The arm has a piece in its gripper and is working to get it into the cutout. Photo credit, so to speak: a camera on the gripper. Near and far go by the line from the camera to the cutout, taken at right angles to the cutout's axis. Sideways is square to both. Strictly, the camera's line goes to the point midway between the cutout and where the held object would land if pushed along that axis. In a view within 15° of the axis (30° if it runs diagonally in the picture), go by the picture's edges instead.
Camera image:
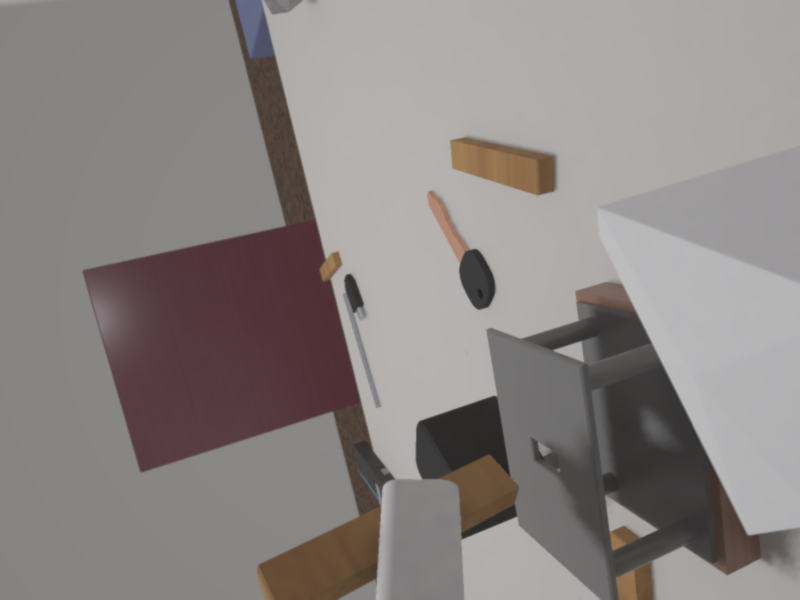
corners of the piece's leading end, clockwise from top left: (491, 456), (519, 486), (515, 500), (488, 470)
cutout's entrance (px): (545, 458)

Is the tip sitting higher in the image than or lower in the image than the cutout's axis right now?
lower

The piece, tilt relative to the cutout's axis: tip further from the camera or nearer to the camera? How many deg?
further, 8.9°

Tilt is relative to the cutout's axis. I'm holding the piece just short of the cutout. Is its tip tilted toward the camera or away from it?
Away from the camera.

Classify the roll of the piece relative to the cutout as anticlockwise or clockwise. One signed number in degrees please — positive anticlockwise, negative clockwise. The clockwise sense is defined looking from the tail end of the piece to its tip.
-26.8

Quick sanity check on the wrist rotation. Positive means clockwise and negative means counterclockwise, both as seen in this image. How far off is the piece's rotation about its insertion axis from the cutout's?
26.8°

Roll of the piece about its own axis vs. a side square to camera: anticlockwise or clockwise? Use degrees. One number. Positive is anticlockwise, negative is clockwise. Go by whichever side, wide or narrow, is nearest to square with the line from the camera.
28.7
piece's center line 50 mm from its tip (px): (282, 590)
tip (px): (503, 478)
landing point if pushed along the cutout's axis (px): (548, 460)

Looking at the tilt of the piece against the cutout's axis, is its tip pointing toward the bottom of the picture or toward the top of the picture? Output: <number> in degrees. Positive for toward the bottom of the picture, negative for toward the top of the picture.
-4.6

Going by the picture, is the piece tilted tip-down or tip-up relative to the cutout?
tip-up

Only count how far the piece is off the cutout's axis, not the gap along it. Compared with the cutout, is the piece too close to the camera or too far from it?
Too close

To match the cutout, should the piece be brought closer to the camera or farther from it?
Farther
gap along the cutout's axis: 11 mm
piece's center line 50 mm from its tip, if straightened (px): (271, 568)
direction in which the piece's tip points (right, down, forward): [0.85, -0.26, 0.47]
